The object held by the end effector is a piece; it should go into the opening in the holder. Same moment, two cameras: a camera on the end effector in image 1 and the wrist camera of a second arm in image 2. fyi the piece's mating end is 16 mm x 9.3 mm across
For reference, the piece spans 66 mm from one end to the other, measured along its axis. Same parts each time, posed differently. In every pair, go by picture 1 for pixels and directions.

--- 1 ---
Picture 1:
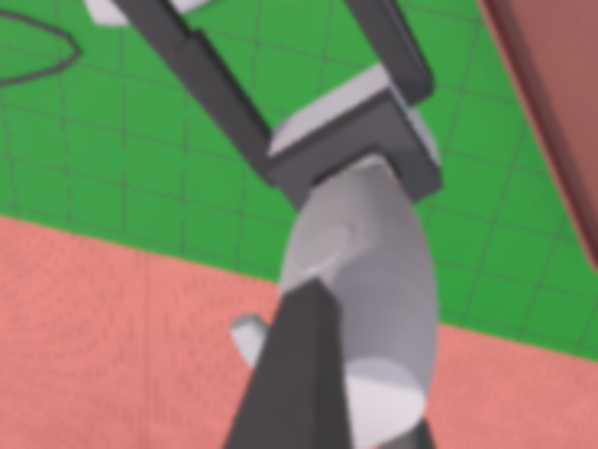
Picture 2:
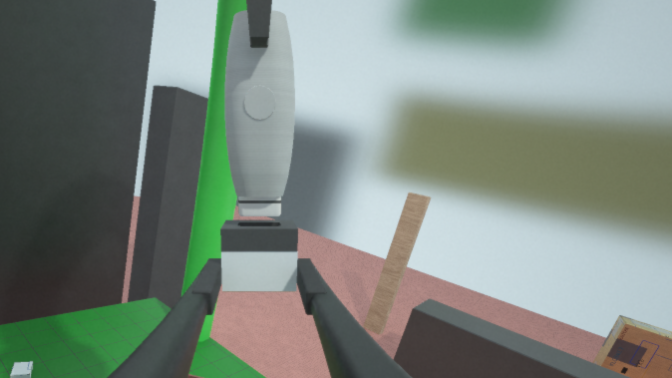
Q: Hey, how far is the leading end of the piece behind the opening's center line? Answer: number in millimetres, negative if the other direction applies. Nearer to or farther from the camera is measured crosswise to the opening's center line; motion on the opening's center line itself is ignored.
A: 0
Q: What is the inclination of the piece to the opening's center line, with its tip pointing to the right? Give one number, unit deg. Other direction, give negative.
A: 0
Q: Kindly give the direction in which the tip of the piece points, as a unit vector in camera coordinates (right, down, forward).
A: [0.00, -0.57, 0.82]

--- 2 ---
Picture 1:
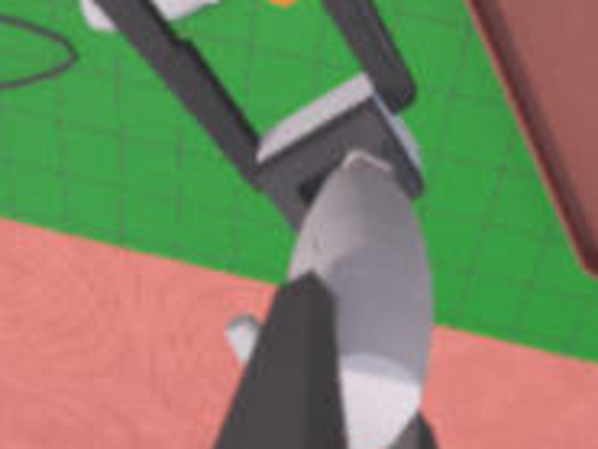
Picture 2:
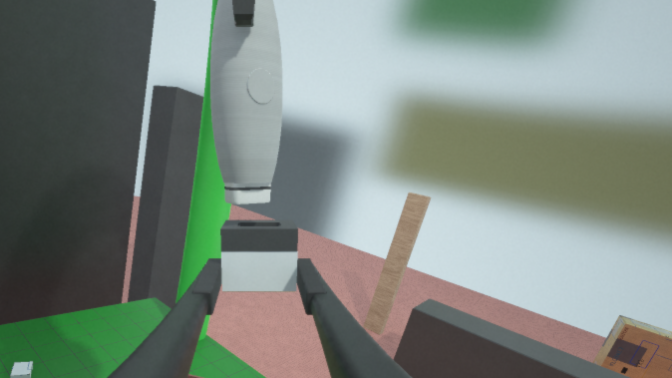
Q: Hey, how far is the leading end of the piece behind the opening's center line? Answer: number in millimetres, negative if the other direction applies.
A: -3
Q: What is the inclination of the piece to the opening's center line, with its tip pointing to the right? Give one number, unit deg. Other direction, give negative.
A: 0
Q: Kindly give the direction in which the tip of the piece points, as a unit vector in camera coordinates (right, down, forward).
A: [0.00, -0.57, 0.82]

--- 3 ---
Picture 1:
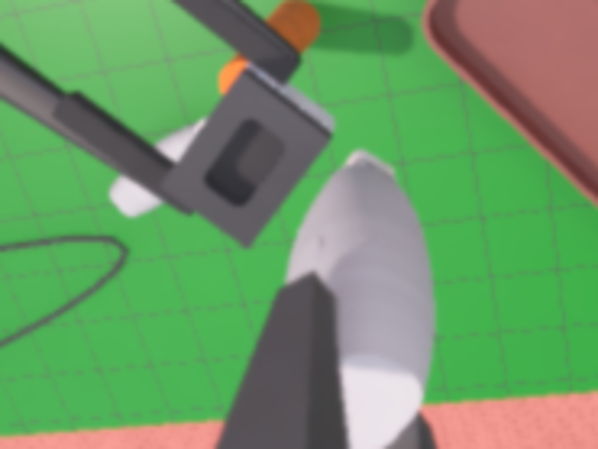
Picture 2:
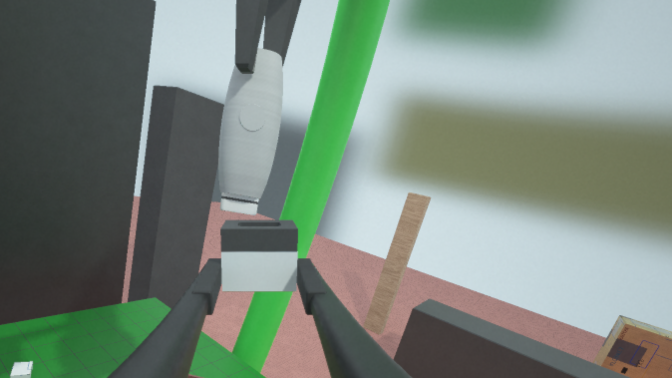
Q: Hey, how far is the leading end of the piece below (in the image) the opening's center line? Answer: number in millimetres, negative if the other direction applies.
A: 5
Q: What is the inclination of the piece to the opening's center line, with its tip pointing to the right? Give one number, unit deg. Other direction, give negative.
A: -1
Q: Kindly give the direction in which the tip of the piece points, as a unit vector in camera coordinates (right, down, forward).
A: [0.00, -0.57, 0.82]

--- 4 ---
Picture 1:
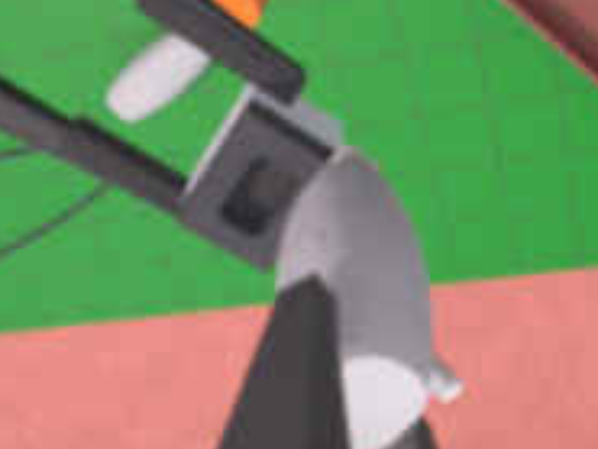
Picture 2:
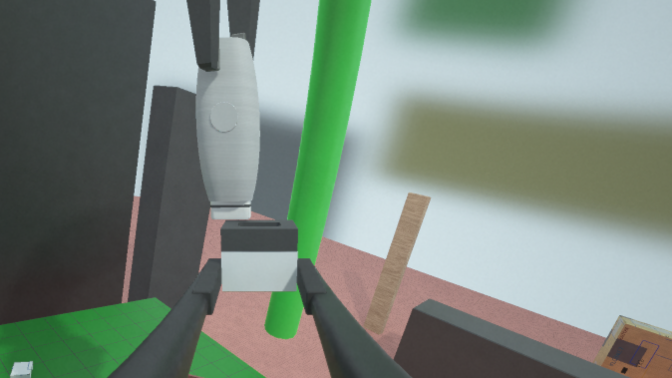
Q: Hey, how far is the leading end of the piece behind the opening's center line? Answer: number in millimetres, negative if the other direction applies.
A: -5
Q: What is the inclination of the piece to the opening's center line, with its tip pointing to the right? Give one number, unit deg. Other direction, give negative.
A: -3
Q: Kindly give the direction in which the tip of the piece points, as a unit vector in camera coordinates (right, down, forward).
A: [-0.06, -0.59, 0.81]
